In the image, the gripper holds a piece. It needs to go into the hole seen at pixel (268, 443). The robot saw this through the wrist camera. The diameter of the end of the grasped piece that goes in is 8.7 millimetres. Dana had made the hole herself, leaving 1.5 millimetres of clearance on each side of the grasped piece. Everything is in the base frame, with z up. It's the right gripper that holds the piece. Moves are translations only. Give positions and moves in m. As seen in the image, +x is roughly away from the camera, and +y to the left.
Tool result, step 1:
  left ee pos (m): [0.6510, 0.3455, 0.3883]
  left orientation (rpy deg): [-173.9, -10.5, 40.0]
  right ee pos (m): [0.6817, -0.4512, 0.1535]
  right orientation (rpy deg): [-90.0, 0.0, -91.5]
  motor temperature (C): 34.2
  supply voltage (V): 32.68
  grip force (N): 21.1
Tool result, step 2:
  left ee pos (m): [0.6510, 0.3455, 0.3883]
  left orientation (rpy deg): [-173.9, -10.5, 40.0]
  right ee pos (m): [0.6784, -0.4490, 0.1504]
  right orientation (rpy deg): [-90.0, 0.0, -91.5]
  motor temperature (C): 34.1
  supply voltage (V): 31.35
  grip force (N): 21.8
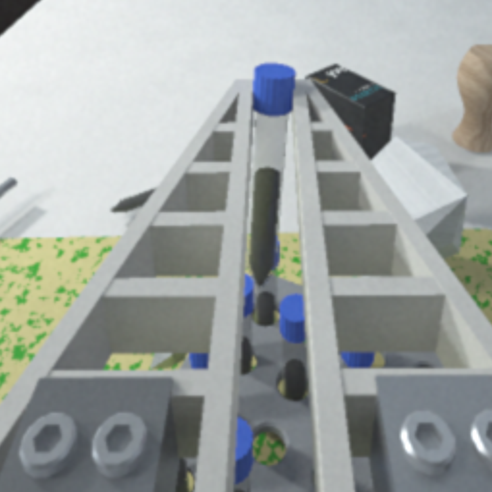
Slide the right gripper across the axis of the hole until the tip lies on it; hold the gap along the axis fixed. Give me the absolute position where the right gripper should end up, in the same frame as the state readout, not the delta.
[0.6698, -0.4510, 0.1504]
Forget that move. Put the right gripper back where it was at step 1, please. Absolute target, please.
[0.6817, -0.4512, 0.1535]
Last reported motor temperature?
34.1 C
